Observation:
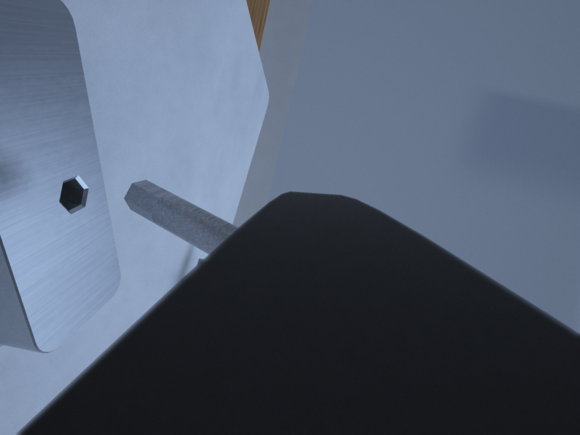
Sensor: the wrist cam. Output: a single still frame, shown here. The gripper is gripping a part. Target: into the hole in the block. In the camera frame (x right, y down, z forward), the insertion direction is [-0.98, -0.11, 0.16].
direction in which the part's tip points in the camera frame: [-0.85, -0.40, 0.34]
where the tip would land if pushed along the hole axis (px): [69, 186]
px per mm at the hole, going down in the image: 3.7

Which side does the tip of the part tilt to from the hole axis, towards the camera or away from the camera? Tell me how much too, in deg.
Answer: 12 degrees away
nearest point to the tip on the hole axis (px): [140, 202]

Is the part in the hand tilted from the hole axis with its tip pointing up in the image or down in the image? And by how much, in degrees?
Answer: 17 degrees up

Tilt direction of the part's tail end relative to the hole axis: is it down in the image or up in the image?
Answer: down
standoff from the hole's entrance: 1.95 cm

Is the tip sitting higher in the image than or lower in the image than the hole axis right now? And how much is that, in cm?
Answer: 0.21 cm higher

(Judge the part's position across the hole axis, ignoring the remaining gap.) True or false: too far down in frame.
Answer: False

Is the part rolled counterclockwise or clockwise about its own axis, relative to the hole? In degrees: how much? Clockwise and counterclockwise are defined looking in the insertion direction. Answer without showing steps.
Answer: 3 degrees clockwise
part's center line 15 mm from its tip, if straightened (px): [191, 200]

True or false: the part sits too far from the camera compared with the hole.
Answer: False

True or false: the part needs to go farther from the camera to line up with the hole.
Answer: True
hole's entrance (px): [74, 194]
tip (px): [136, 193]
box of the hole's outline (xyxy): [62, 179, 86, 210]
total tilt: 21 degrees
